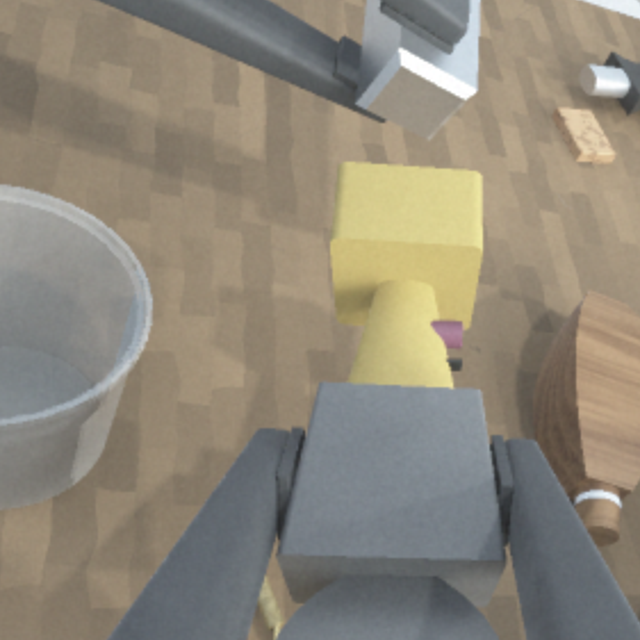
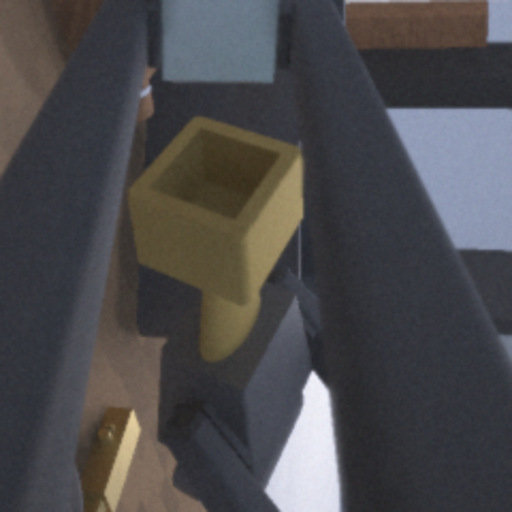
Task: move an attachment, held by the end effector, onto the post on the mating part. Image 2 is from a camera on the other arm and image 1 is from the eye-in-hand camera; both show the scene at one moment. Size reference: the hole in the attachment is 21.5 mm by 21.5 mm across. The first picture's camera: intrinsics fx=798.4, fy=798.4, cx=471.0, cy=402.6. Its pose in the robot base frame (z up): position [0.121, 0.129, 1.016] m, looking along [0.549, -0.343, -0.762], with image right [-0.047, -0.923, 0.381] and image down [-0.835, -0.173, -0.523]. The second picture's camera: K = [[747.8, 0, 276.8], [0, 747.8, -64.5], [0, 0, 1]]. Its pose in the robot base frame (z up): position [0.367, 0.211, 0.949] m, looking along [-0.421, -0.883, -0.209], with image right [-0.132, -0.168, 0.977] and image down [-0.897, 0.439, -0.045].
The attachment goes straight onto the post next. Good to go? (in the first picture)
No. Swing the attachment's rear end 5.6° away from the viewer, pivoting on its leading end. Turn it 29.5° clockwise, as seen from its rear end. Then slide it straight on.
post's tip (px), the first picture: (414,104)
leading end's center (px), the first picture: (408,214)
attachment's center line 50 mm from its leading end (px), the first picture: (399,417)
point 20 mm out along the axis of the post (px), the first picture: (410,173)
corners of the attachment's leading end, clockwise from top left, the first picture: (337,159), (482,170), (468,260), (343,253)
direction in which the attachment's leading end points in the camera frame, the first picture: [0.00, -0.88, 0.48]
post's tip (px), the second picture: (219,56)
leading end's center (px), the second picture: (216,170)
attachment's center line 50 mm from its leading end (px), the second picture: (230,322)
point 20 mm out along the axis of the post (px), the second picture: (216,132)
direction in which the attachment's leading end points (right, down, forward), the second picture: [-0.04, -0.90, -0.43]
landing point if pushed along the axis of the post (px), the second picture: (220,56)
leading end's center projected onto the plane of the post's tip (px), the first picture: (416,103)
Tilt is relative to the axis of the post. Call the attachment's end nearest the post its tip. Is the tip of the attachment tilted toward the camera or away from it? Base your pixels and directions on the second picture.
away
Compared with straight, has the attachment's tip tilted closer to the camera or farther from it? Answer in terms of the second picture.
Farther from the camera.
